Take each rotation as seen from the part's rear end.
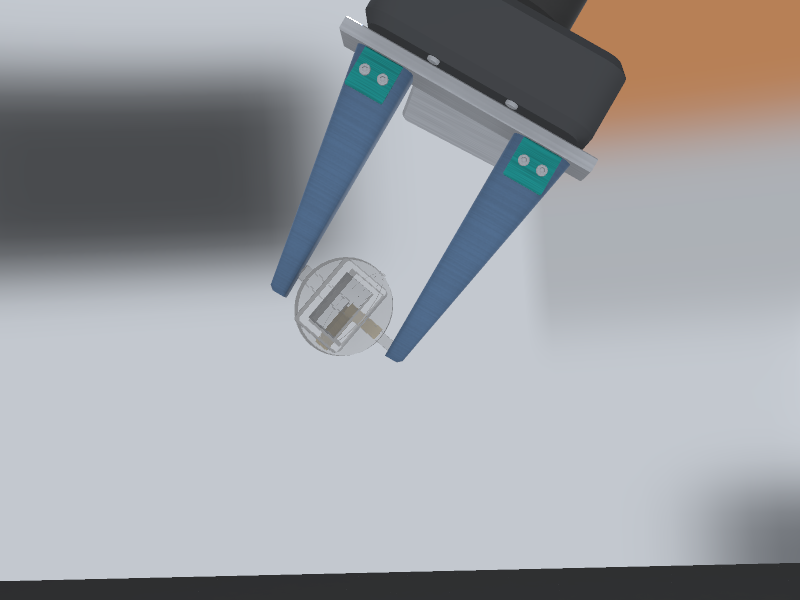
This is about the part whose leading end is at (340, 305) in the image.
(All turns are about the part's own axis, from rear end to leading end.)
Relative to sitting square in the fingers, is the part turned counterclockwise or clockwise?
Counterclockwise

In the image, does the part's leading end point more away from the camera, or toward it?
Toward
